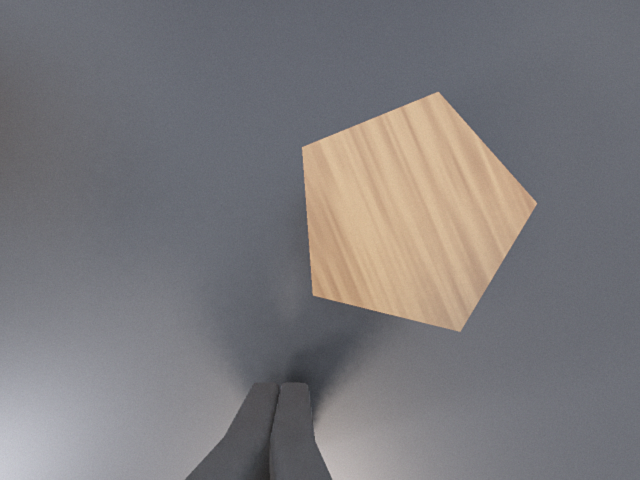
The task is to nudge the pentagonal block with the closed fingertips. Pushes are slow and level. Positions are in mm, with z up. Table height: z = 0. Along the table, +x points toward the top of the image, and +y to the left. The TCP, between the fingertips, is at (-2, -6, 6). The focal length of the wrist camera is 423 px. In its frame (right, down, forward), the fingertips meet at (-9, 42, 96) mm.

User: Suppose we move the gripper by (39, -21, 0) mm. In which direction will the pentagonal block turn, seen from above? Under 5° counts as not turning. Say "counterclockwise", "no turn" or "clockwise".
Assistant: no turn

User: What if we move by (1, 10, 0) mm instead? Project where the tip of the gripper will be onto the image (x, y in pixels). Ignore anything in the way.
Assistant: (237, 420)

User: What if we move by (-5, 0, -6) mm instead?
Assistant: (282, 435)

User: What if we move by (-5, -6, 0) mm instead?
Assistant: (304, 446)
